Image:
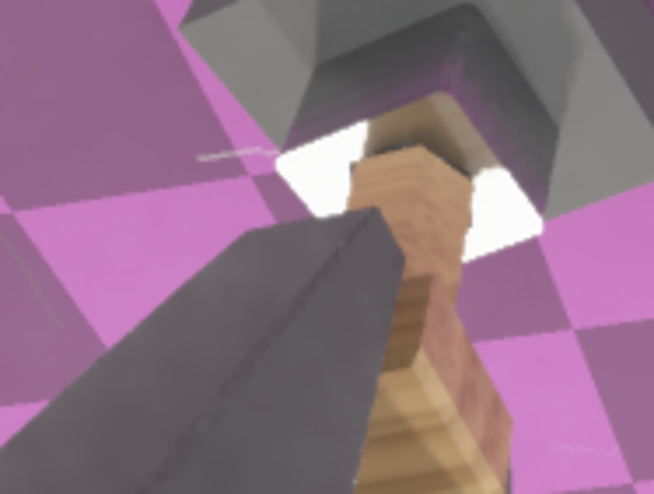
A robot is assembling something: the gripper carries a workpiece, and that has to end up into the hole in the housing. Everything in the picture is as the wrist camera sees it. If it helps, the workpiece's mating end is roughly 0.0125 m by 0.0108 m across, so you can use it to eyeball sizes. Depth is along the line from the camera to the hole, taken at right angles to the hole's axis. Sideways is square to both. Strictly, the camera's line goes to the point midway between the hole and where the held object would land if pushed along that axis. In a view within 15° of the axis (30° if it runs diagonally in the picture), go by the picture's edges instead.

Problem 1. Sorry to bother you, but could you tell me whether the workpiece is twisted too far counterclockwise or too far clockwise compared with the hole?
Clockwise
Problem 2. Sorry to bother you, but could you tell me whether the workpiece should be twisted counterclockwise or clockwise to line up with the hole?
Counterclockwise
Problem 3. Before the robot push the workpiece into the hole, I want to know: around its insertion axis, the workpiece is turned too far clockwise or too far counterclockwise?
Too far clockwise
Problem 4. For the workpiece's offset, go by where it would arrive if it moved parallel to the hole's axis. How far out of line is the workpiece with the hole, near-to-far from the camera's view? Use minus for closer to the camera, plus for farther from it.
-0.9 mm
